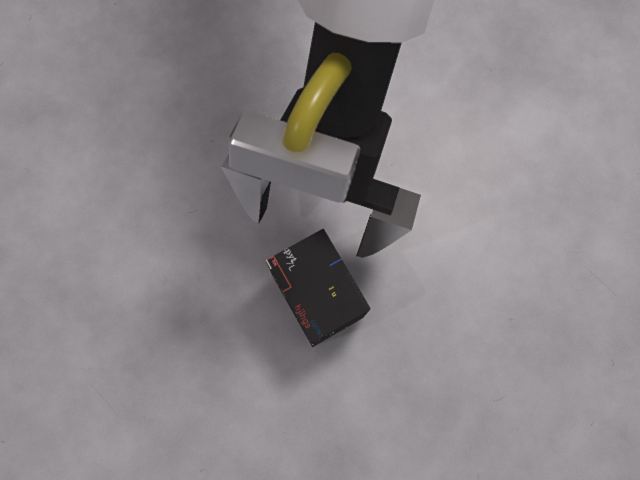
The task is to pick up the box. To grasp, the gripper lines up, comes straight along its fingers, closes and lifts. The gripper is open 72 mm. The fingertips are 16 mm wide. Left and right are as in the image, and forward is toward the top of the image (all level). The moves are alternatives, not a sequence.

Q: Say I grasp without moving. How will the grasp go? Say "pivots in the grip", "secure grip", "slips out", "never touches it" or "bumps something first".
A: slips out

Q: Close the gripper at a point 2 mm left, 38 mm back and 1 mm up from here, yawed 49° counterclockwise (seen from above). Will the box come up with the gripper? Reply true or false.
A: true

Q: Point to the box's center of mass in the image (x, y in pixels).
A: (317, 291)

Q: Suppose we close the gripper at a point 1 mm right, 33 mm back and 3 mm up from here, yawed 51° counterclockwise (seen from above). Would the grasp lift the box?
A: Yes

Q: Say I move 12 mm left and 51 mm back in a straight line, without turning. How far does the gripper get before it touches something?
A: About 18 mm

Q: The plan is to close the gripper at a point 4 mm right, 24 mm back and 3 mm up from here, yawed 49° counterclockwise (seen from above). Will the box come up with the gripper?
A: Yes

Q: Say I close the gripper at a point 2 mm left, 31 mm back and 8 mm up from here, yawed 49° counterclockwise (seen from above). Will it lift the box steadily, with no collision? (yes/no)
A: yes

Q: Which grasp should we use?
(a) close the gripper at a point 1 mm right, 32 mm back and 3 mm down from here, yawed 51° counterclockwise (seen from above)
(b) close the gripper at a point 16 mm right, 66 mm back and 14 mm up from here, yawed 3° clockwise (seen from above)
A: (a)

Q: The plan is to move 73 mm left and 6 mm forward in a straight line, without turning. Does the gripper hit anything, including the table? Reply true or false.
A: true

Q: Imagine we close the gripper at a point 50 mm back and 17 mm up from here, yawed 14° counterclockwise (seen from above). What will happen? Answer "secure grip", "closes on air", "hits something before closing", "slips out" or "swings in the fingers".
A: hits something before closing
